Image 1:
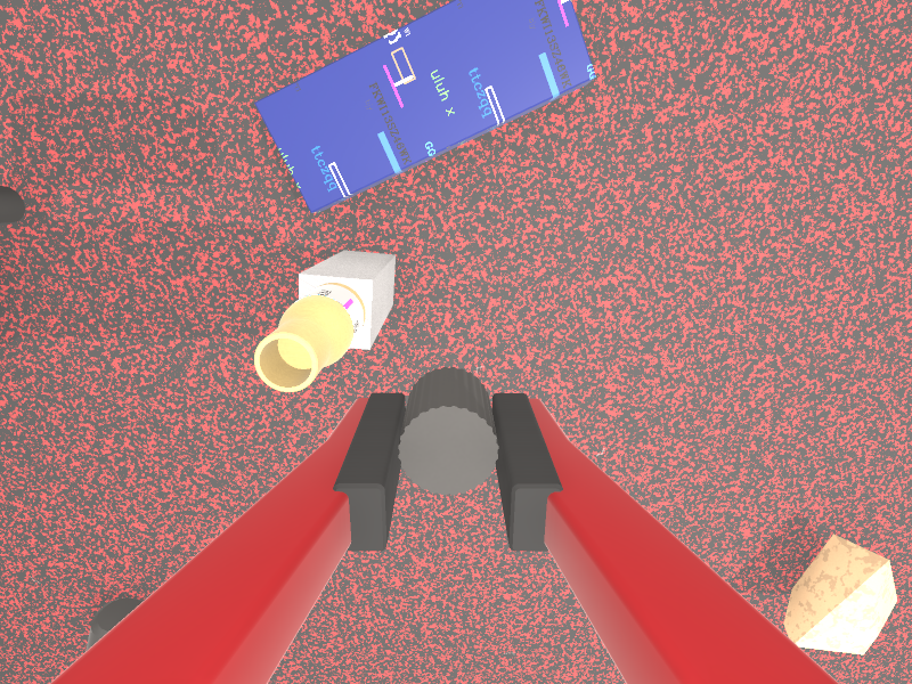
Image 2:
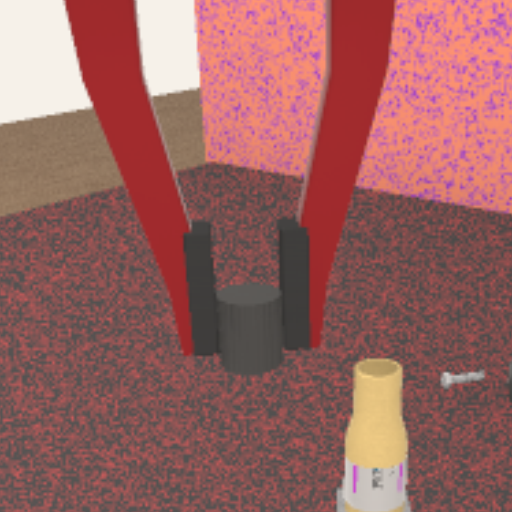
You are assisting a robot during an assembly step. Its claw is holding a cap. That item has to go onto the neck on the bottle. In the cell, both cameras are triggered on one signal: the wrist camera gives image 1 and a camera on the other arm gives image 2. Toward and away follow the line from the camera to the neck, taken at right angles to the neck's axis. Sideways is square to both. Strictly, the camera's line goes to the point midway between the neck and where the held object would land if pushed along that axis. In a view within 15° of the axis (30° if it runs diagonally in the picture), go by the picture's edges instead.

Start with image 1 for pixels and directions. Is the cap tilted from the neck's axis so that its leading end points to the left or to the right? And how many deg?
0 deg
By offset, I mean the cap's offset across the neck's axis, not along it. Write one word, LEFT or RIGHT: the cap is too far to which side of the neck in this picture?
RIGHT
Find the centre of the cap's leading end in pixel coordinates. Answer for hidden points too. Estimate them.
[448, 405]
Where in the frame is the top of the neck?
[285, 363]
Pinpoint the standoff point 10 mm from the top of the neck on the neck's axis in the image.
[269, 379]
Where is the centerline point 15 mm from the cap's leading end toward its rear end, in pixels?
[448, 436]
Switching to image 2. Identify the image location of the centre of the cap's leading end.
[252, 361]
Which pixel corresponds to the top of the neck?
[378, 367]
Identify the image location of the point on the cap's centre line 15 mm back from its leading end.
[249, 313]
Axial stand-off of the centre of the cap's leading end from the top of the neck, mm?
0 mm
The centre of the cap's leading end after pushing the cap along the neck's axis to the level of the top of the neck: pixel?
[252, 362]
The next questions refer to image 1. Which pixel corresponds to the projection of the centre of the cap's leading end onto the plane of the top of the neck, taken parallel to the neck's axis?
[448, 405]
